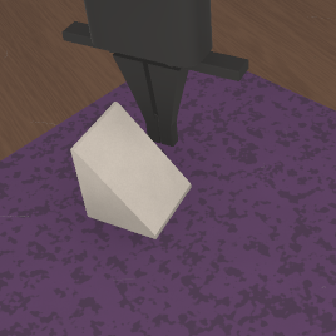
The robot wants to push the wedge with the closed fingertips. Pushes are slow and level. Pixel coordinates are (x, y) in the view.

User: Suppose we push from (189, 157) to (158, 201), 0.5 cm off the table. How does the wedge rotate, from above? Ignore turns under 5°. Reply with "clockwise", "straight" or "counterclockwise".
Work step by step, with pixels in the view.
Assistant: In the view, it goes mostly down.
The center of mass is at (126, 176). Projected to the push's height, it's at (129, 192).
The push's line passes right of the center of mass.
Pushing down, right of the center of mass, turns it clockwise.
Answer: clockwise
